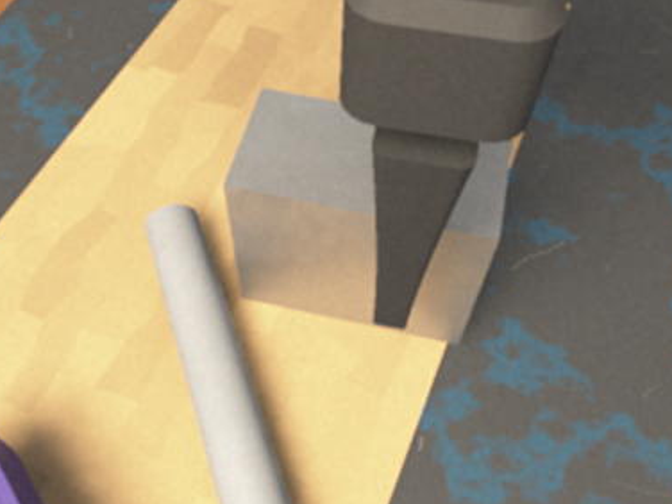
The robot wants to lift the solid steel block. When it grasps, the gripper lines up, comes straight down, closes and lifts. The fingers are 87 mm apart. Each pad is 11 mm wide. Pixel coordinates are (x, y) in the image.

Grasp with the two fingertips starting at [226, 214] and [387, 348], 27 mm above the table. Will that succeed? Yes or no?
No
